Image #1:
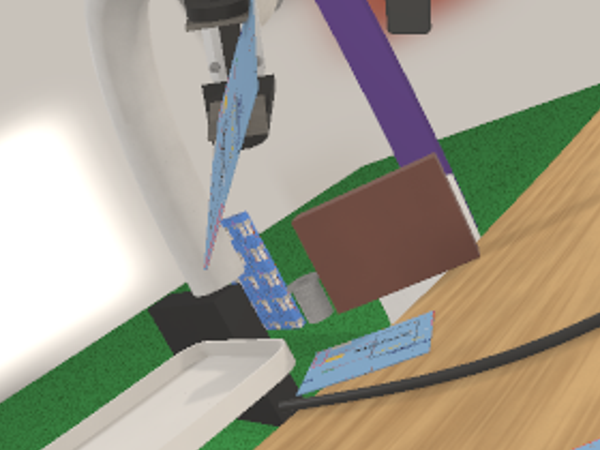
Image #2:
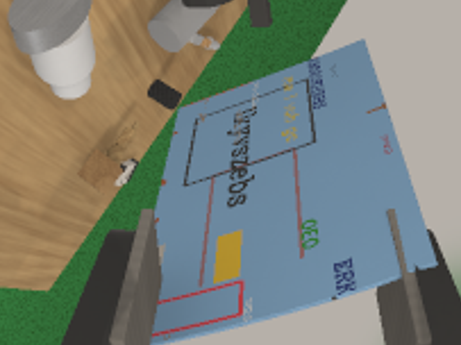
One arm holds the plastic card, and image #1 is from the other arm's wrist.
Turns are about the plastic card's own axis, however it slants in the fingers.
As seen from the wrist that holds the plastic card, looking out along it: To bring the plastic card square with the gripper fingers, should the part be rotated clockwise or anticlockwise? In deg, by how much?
23° clockwise

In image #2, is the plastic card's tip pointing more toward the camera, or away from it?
Away

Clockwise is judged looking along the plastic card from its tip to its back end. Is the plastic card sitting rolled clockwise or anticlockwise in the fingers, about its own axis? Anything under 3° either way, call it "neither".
Clockwise
